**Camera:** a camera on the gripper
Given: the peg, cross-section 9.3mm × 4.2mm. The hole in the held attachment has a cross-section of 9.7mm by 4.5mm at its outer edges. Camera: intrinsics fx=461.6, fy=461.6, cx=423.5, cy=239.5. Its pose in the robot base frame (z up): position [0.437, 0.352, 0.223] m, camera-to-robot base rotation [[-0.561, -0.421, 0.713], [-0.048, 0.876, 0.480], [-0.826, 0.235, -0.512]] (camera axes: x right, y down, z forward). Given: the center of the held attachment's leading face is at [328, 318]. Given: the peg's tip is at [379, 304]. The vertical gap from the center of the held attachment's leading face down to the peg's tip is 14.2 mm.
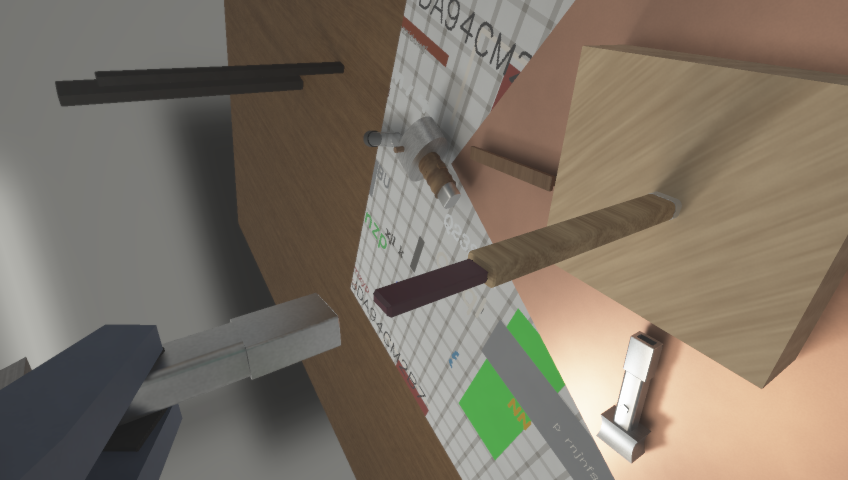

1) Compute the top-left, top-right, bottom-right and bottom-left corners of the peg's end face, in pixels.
[372, 292], [387, 307], [387, 316], [372, 301]
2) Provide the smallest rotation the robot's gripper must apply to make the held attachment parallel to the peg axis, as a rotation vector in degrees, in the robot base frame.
[0, 1, 0]
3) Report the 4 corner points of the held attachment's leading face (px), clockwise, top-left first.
[316, 291], [339, 316], [341, 346], [319, 319]
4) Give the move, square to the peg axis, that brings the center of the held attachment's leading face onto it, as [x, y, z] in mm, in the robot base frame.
[-1.8, -0.2, 0.0]
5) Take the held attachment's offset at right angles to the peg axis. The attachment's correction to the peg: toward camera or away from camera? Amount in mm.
Toward camera, 1.5 mm.
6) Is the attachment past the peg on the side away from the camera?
Yes
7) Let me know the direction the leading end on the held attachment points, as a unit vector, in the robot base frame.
[0.01, 0.01, -1.00]
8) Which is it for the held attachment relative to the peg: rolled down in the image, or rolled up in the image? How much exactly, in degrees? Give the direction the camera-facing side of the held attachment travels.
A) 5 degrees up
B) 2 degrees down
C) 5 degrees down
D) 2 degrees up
A
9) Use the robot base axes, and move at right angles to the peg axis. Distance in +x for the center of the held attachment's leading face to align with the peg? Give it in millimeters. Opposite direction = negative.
-1.8
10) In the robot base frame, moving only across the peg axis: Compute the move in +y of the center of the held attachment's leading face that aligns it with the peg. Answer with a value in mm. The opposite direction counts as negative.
-0.2
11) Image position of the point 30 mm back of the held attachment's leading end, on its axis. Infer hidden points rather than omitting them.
[206, 360]
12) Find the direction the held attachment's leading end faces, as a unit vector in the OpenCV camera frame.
[0.82, -0.23, 0.52]
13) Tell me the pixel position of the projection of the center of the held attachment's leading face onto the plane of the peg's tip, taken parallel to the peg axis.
[376, 301]
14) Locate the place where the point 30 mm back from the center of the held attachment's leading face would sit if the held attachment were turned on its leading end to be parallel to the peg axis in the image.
[205, 360]
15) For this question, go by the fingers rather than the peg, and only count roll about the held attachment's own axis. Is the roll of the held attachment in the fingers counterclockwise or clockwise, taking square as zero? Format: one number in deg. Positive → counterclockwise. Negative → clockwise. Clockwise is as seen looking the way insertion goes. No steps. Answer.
0
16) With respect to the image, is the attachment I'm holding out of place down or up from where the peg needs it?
up
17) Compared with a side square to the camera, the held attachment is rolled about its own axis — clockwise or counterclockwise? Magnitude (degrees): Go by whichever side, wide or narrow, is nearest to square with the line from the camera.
clockwise, 35 degrees
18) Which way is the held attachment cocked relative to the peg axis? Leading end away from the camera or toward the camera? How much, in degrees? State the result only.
away, 1 degree
